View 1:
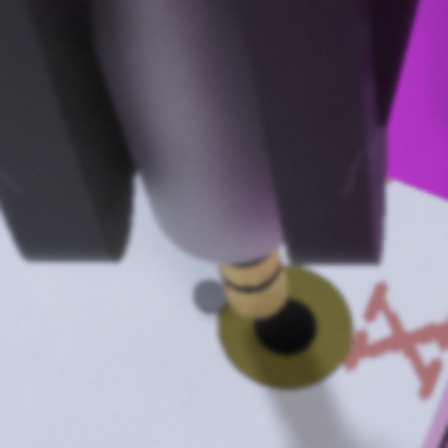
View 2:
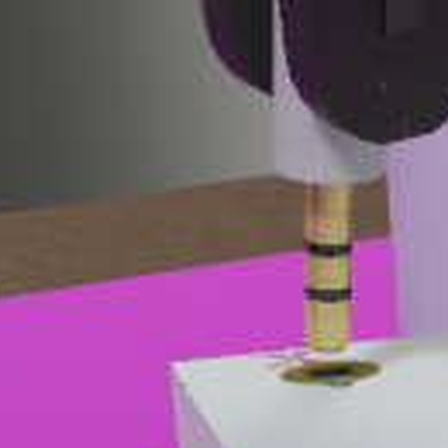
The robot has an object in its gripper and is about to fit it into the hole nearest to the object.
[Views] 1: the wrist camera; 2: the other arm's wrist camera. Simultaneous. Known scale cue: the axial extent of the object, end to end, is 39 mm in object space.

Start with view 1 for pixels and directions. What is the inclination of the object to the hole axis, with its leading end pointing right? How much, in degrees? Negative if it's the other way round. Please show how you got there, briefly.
Leading end at (257, 293)
30 mm back along its center line: (189, 39)
If it were straight, that would be at (283, 25)
The difference has a component of 91.8 px left
At about 22.13 px/mm, that's 91.8 / 22.13 = 4.1 mm
Its top leans asin(4.1 / 30) = 8° that way, so its leading end points right
So: 8
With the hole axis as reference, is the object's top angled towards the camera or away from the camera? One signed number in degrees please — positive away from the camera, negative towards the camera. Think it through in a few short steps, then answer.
Leading end at (257, 293)
30 mm back along its center line: (189, 39)
If it were straight, that would be at (283, 25)
The difference has a component of 24.3 px towards the camera
At about 19.42 px/mm, that's 24.3 / 19.42 = 1.3 mm
Its top leans asin(1.3 / 30) = 2° that way, so its leading end points away from the camera
So: -2
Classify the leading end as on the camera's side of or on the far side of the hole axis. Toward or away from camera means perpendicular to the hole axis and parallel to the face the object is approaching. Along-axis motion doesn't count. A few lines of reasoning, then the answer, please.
View 1: leading end at (257, 293), hole at (285, 326)
View 2: leading end at (327, 348), hole at (330, 372)
Let g be the gap along the axis, d the offset away from view 1's camera, and s the offset to the right in view 1
s ≈ -1.8 mm
In view 1 it looks 1.7 mm out along the axis: 0.4 g + 0.92 d + 0.01 s = 1.7
In view 2 it looks 1.9 mm out along the axis: 0.98 g - 0.09 d + 0.2 s = 1.9
Solving: g = 2.4 mm, d = 0.8 mm
So: far side
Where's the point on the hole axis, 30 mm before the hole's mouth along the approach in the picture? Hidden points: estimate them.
(317, 72)
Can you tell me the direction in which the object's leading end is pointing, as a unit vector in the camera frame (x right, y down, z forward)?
[-0.02, 0.25, 0.97]
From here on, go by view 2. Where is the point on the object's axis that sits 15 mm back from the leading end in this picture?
(329, 155)
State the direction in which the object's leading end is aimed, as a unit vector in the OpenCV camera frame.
[-0.05, 0.88, 0.47]
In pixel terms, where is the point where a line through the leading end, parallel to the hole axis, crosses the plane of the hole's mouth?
(330, 378)
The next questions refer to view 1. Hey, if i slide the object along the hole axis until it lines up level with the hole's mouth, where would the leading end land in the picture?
(256, 309)
